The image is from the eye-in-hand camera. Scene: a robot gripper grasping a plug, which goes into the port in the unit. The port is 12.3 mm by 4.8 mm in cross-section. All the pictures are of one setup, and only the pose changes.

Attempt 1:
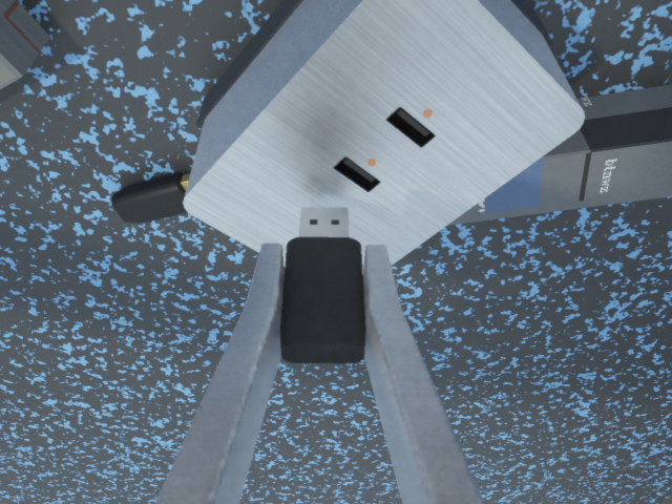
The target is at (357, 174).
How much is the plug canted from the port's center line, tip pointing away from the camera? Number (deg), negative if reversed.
0

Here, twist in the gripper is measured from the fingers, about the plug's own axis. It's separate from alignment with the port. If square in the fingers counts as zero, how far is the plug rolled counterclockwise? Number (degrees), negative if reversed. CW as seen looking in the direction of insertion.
0

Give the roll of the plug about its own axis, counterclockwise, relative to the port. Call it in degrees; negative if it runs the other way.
40
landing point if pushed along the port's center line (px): (324, 199)
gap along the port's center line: 5.2 mm

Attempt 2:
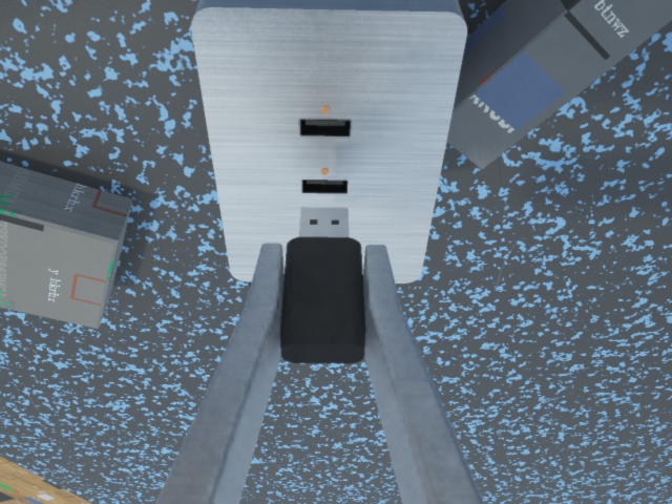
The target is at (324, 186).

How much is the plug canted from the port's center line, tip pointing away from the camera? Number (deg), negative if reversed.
0

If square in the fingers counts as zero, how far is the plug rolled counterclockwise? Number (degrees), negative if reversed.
0

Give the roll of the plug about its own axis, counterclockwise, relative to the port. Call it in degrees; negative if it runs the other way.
0
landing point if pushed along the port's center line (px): (324, 186)
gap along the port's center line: 10.6 mm

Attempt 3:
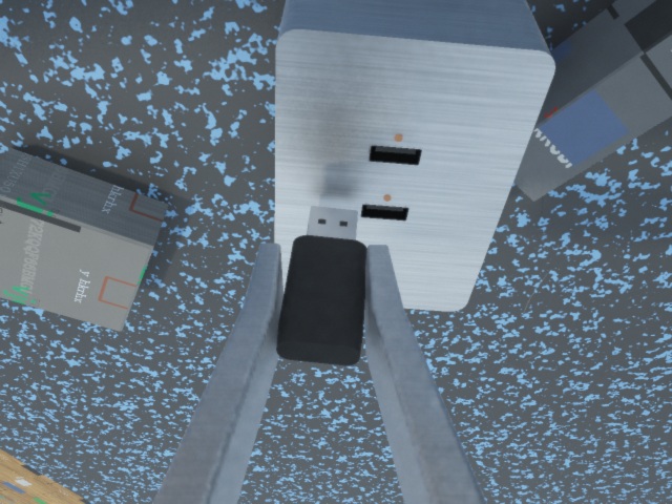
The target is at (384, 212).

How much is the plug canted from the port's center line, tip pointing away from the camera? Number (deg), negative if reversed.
0

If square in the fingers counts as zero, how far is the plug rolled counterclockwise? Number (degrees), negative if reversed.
-3

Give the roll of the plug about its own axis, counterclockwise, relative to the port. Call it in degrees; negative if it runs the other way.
0
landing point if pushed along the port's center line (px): (334, 203)
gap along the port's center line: 4.2 mm

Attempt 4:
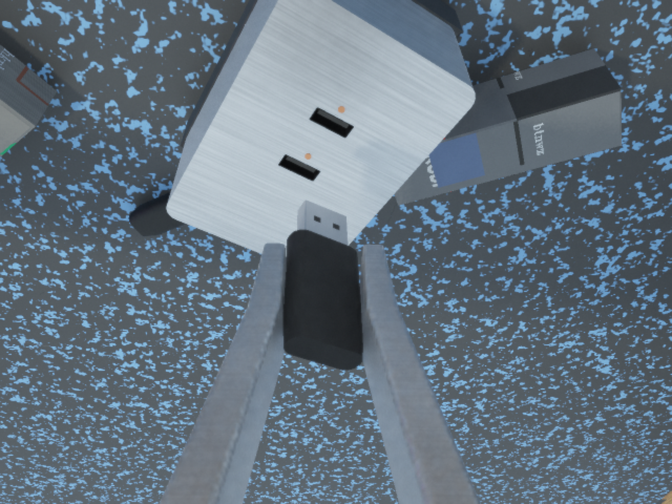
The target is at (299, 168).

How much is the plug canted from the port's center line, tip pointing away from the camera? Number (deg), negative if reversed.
-1

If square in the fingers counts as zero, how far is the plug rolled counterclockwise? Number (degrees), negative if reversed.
-29

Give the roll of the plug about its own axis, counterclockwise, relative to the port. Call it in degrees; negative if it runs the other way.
2
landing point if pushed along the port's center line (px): (322, 144)
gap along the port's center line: 30.0 mm

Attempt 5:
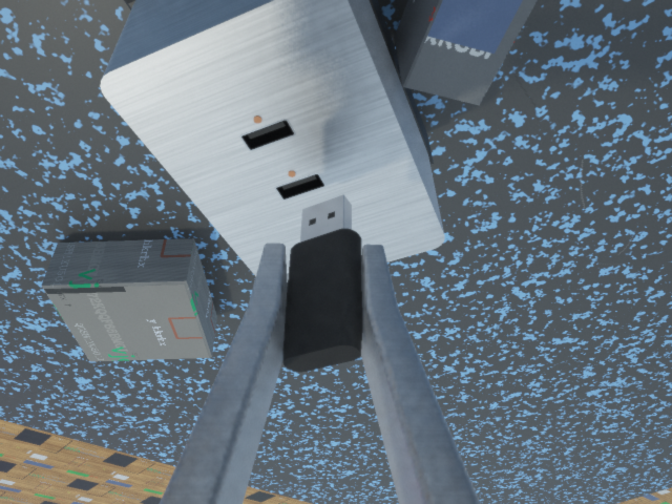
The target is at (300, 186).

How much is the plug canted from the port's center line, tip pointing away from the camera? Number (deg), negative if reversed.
-3

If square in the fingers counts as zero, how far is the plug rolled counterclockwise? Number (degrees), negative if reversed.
30

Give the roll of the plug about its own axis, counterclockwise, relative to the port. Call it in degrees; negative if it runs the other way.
6
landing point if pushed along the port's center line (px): (326, 180)
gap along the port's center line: 9.9 mm

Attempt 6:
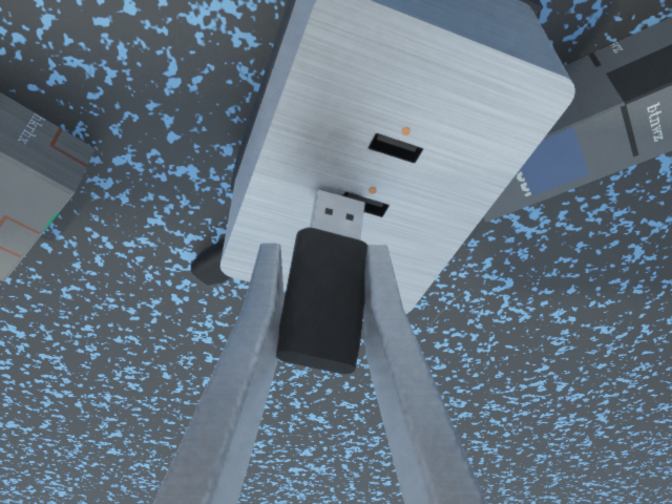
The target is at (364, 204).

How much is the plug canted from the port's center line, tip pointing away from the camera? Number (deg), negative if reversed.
-13

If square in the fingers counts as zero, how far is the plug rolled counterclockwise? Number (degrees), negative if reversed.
-15

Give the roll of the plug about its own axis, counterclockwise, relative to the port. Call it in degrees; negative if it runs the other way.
4
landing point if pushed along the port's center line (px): (339, 197)
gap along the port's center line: 1.0 mm

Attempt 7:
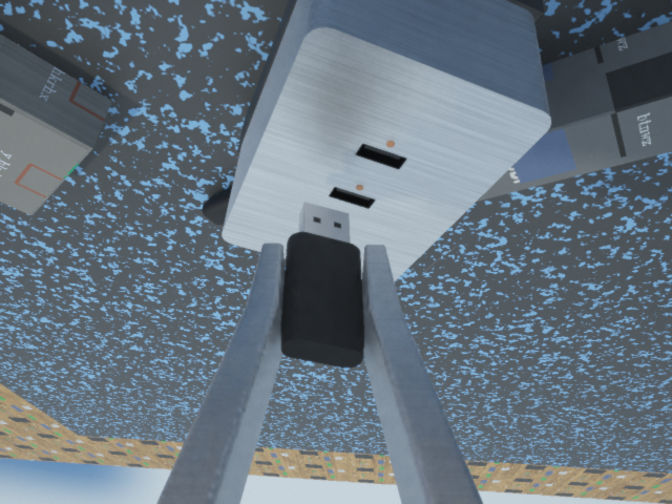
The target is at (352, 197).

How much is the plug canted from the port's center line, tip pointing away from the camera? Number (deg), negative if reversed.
11

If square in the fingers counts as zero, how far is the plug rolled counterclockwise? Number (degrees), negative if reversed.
-18

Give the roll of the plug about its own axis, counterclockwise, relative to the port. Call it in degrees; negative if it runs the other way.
2
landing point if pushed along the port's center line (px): (327, 181)
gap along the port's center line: 10.6 mm

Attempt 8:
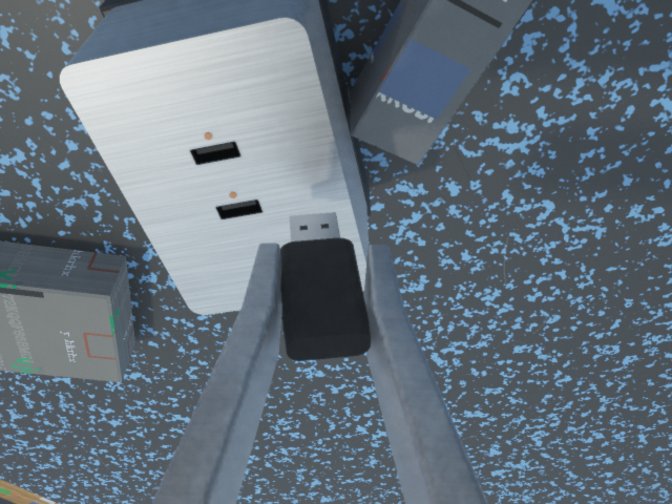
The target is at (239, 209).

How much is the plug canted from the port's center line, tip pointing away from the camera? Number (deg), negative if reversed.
3

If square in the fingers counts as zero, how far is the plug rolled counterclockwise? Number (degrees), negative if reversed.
2

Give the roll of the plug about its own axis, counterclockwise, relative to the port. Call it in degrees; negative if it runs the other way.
-11
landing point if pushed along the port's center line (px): (314, 197)
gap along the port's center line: 9.6 mm
